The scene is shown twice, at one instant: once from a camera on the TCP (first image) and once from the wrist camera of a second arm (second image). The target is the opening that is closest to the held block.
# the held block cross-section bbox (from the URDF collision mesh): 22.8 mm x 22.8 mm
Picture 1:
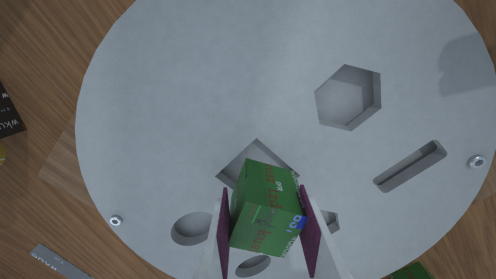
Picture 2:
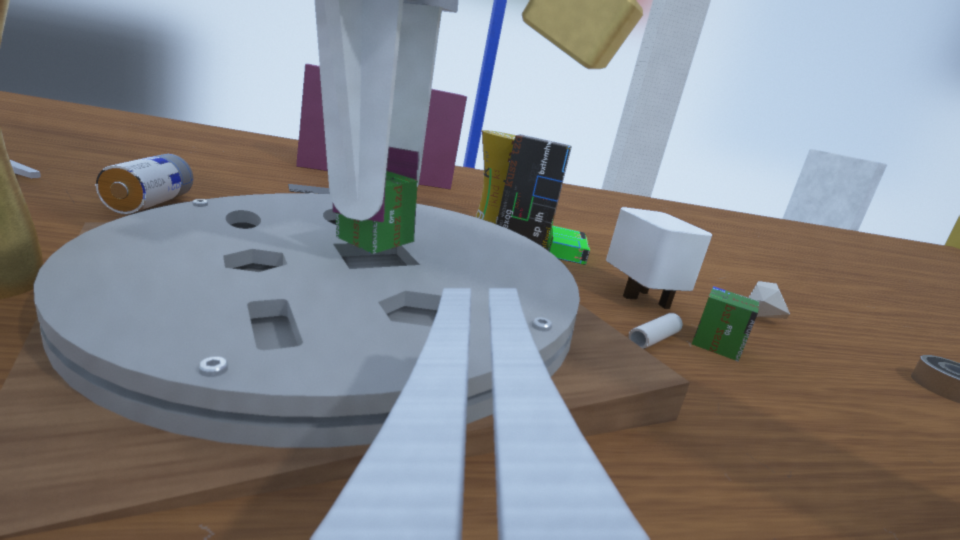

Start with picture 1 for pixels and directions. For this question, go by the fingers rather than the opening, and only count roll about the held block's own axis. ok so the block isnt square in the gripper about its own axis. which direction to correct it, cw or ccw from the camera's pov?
ccw

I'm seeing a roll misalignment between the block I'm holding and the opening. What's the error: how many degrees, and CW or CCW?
25° CCW

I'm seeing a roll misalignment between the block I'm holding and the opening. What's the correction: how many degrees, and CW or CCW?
25° CW

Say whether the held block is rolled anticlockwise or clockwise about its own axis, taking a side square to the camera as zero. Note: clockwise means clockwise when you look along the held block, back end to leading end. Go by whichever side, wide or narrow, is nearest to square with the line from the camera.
clockwise

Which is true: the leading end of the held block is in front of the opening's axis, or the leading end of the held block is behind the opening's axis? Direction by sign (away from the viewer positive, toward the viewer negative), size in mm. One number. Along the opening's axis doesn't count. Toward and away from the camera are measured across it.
-1
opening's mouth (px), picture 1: (257, 176)
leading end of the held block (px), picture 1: (261, 184)
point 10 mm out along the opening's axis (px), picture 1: (257, 189)
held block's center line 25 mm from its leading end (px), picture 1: (265, 228)
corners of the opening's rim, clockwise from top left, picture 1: (214, 176), (256, 137), (300, 175), (257, 208)
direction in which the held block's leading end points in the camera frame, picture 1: [0.00, -0.46, 0.89]
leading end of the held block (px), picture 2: (375, 239)
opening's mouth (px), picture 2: (375, 254)
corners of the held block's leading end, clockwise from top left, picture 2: (336, 237), (377, 227), (414, 241), (372, 253)
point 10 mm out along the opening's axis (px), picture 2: (376, 231)
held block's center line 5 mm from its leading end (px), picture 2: (375, 228)
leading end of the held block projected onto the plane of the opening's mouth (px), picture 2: (374, 255)
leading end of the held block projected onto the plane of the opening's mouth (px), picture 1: (261, 174)
